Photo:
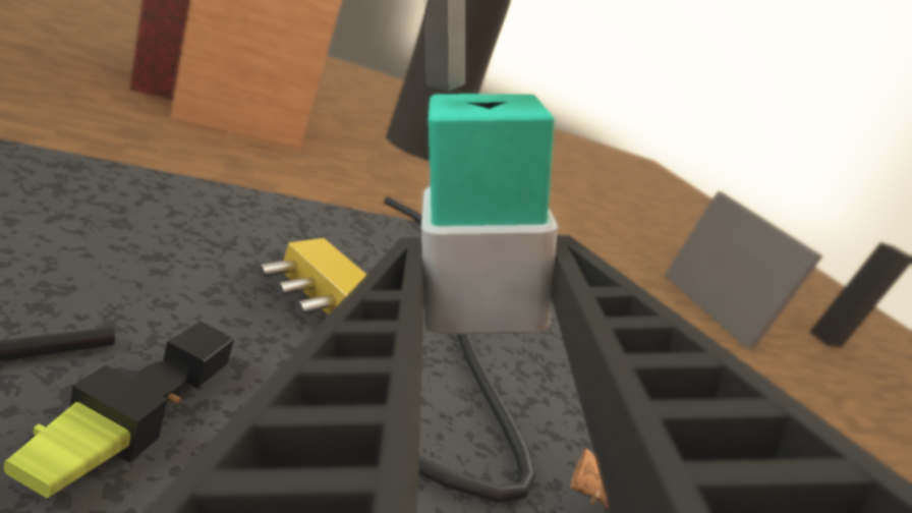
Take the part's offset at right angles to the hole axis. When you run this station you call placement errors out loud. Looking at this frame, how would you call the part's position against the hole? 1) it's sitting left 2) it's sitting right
1
